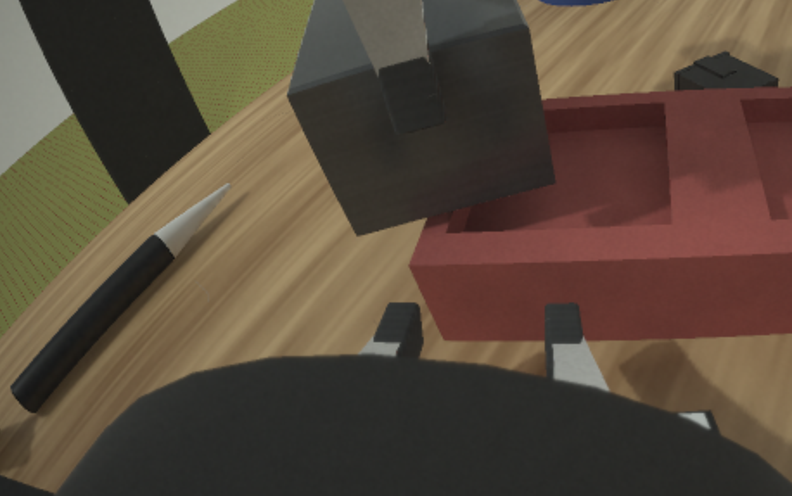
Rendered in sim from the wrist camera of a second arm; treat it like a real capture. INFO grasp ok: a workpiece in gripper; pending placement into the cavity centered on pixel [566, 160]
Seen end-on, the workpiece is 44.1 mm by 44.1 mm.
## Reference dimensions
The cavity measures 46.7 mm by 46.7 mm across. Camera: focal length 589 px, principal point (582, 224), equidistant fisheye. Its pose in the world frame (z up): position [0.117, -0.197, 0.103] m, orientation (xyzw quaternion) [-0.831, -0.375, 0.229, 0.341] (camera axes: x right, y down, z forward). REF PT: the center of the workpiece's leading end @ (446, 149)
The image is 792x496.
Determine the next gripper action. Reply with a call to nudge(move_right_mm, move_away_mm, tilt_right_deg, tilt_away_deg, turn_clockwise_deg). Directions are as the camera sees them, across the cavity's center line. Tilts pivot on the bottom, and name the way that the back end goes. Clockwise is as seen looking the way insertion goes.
nudge(26.7, -10.2, 0, 6, 19)
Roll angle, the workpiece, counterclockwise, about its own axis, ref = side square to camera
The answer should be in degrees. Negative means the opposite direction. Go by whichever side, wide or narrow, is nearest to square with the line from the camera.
-6
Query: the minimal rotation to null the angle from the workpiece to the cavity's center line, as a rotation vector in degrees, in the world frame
[-2, -5, 0]
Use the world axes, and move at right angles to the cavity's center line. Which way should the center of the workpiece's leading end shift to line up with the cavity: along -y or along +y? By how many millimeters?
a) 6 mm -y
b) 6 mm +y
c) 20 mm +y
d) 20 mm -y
c
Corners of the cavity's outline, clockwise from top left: (489, 114), (664, 102), (672, 224), (445, 233)
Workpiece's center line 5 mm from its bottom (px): (441, 133)
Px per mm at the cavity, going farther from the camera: 2.5
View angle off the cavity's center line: 55°
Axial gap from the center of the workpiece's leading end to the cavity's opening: 4 mm
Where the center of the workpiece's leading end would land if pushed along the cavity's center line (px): (450, 164)
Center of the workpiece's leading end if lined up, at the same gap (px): (563, 144)
